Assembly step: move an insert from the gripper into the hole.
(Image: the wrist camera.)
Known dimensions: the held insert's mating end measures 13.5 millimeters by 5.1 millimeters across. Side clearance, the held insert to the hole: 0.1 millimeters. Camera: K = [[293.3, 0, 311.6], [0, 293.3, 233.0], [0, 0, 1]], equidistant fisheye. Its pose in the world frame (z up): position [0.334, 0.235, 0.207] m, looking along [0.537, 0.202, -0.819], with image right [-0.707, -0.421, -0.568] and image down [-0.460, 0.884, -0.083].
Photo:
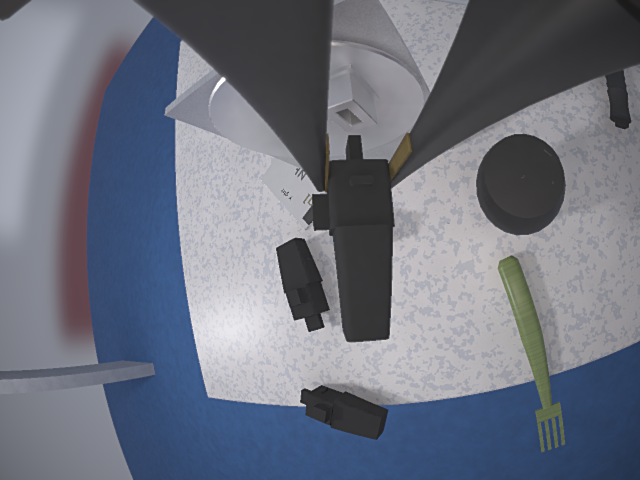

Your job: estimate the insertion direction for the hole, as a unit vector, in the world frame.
[0.56, -0.83, 0.00]
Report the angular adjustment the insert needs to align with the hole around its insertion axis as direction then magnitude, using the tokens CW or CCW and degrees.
CCW 33
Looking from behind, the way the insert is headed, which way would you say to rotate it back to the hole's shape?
Counterclockwise.
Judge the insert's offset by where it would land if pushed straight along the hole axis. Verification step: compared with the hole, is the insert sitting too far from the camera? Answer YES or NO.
YES
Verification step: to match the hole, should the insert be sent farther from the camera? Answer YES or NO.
NO
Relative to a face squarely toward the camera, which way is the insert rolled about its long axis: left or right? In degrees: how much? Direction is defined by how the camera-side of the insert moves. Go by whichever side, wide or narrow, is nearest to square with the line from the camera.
Right, 8°
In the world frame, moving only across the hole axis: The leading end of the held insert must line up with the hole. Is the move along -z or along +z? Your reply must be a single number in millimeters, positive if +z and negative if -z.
1.8
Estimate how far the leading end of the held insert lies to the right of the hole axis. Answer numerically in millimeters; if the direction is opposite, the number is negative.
0.2
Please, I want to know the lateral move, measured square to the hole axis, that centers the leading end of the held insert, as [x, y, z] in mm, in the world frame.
[-0.5, -0.3, 1.8]
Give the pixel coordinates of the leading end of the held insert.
[352, 142]
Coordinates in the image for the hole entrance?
[349, 117]
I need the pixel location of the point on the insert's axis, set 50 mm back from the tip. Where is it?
[361, 266]
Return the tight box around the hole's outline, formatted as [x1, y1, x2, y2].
[335, 108, 362, 125]
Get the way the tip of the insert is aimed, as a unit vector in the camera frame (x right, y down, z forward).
[-0.04, -0.99, 0.13]
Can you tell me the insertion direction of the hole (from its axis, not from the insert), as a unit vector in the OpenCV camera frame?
[-0.05, -0.99, 0.13]
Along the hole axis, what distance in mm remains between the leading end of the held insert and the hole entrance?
10.5 mm
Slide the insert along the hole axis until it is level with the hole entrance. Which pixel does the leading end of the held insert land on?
[350, 119]
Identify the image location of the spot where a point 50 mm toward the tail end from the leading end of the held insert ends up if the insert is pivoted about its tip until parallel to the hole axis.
[362, 266]
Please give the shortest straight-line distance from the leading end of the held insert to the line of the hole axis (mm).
1.9 mm
